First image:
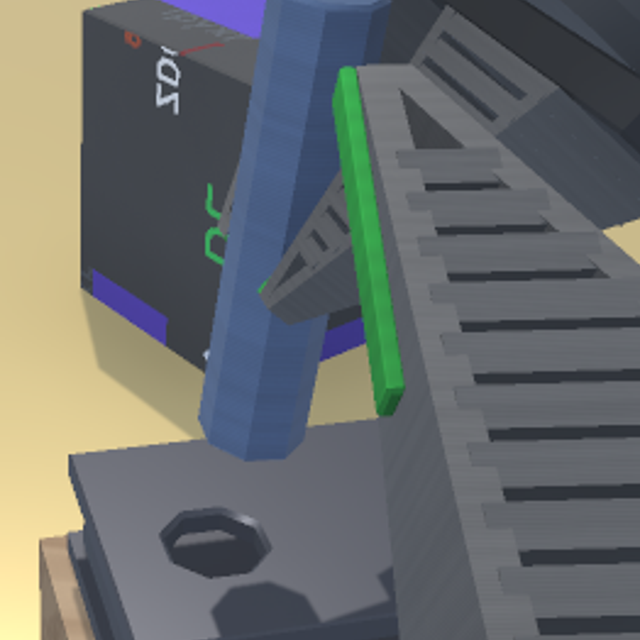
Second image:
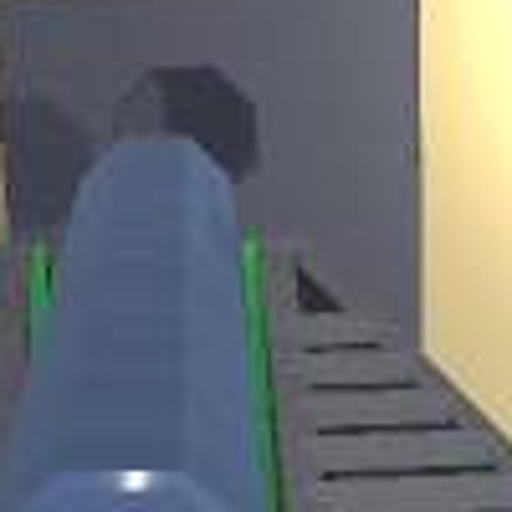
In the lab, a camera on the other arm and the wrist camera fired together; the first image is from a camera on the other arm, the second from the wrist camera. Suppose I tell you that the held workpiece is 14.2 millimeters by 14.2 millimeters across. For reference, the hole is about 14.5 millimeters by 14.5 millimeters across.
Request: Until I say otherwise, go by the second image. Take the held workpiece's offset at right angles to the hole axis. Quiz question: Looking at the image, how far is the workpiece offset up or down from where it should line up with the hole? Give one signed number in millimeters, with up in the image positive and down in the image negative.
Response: -3 mm

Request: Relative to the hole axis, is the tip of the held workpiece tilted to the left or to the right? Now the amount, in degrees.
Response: 2° right

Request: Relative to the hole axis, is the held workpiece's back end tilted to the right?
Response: No

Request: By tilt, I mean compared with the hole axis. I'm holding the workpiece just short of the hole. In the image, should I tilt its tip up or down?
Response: Down

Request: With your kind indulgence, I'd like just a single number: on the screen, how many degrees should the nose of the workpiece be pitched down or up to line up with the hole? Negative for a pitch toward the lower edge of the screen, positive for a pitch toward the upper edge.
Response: -5°

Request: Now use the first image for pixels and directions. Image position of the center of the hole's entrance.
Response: (215, 541)

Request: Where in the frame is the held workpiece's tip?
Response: (249, 433)

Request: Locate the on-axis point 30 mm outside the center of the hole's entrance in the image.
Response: (224, 371)

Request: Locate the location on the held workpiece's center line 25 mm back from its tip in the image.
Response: (277, 282)

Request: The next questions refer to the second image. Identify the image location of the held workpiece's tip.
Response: (156, 205)

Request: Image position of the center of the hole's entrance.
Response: (185, 138)

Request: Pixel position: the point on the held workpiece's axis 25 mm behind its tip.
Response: (149, 297)

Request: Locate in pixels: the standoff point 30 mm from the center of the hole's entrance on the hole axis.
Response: (197, 188)

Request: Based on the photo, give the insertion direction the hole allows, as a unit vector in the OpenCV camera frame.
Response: [-0.01, -0.27, 0.96]

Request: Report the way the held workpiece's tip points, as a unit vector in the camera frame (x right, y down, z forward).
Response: [0.03, -0.36, 0.93]

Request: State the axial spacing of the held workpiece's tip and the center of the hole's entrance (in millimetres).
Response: 21

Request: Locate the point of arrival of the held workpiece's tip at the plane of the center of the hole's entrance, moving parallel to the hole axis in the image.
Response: (153, 167)

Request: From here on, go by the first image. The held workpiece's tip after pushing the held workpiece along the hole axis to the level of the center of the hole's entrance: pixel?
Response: (242, 553)

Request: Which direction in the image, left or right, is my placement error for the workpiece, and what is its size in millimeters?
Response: Right, 4 mm
